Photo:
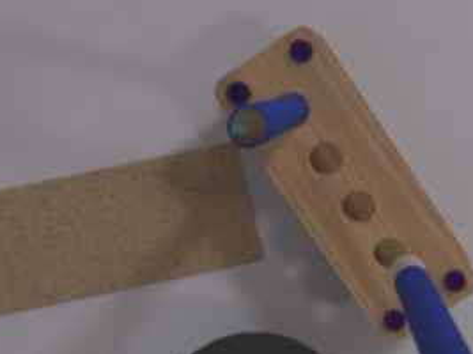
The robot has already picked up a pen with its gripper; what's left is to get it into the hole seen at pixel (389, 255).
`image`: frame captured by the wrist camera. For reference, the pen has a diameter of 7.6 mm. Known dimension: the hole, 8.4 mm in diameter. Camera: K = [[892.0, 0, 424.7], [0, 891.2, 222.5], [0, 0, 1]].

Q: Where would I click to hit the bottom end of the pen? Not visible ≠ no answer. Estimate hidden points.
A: (407, 270)

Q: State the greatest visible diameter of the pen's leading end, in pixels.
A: 26 px

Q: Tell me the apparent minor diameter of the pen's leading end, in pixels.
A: 25 px

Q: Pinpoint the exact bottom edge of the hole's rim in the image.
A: (389, 271)

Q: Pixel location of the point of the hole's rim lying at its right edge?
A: (405, 255)

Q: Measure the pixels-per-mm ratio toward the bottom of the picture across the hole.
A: 3.8

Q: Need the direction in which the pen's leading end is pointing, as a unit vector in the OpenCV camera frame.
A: [-0.13, -0.18, 0.98]

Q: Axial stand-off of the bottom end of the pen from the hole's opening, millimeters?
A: Can't tell exactly when looking along the axis: probably 26 to 50 mm. A side view would help.

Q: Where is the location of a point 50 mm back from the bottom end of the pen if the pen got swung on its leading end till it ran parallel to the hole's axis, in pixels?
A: (414, 337)

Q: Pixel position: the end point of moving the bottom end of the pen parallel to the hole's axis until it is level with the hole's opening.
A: (403, 240)

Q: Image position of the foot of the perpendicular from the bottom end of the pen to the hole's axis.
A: (390, 289)

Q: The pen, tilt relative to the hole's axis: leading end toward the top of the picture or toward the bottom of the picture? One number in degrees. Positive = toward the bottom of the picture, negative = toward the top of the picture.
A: -1

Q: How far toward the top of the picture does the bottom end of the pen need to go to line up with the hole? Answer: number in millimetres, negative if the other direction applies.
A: -4.0

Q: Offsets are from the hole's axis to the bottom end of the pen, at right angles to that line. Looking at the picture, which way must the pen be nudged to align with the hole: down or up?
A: Down

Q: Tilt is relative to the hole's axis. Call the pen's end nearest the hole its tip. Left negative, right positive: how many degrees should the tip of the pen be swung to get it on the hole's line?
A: 5°

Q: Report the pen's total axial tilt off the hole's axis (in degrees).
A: 5 deg
